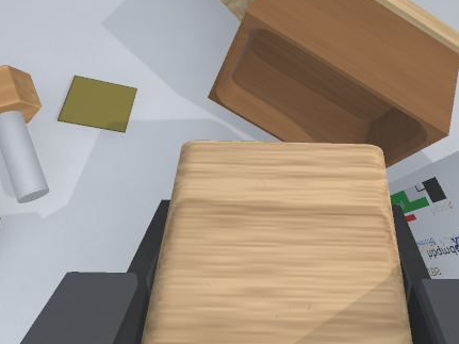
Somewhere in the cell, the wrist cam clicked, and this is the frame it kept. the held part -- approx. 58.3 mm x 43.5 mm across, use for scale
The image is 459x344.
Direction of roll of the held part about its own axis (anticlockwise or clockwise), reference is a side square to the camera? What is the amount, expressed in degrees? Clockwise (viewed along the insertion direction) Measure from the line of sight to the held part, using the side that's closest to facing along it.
0°

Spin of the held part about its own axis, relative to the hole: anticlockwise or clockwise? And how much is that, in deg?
anticlockwise, 22°

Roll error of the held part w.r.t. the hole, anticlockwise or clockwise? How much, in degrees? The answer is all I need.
anticlockwise, 22°

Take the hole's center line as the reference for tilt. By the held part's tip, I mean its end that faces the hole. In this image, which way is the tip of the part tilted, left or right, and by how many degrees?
Left, 21 degrees

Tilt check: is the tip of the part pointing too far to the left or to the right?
left

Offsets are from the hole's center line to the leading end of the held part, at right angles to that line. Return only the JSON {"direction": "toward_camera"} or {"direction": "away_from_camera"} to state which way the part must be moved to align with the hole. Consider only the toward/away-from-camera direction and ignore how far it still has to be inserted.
{"direction": "toward_camera"}

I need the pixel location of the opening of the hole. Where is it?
(311, 114)

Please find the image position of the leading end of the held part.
(281, 175)

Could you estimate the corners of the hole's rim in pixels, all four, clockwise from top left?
(253, 26), (429, 133), (352, 177), (217, 98)

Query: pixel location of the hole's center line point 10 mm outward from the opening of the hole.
(300, 138)

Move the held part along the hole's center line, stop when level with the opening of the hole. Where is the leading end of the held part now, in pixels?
(302, 129)
